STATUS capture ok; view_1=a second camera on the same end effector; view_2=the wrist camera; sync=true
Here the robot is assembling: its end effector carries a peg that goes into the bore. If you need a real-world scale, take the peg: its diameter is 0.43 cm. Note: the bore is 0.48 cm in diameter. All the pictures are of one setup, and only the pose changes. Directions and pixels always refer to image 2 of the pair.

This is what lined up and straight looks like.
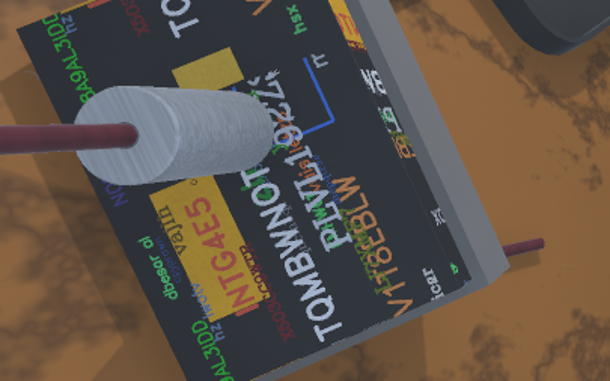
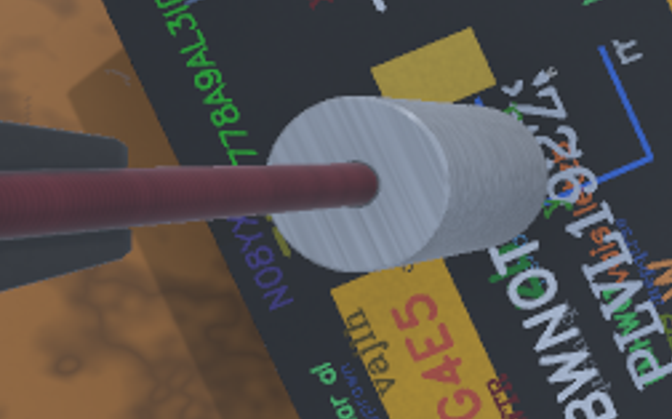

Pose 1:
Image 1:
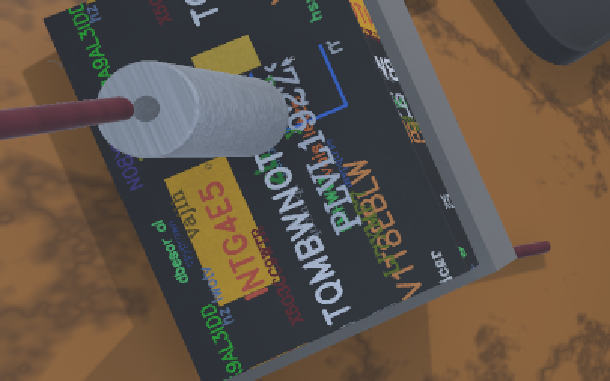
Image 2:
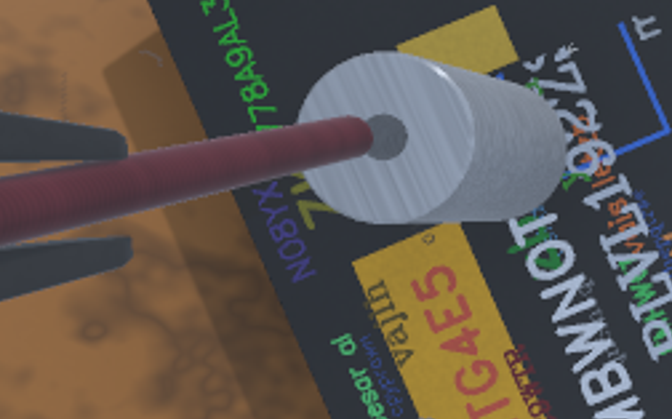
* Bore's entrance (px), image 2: (383,137)

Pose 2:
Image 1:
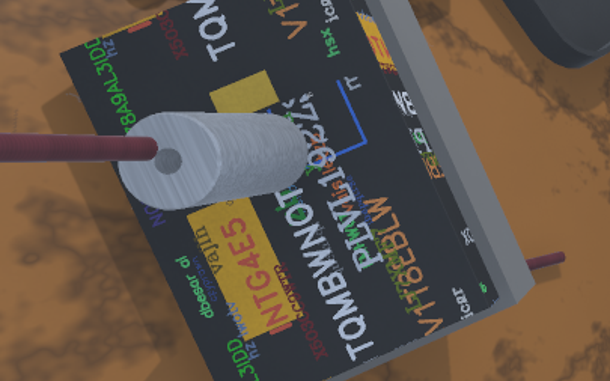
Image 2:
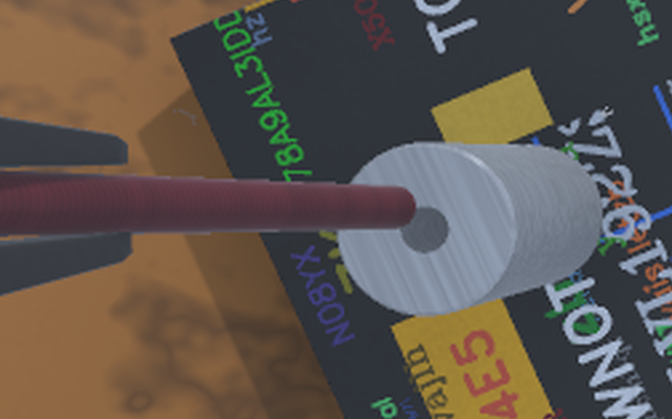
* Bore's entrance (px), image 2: (424,229)
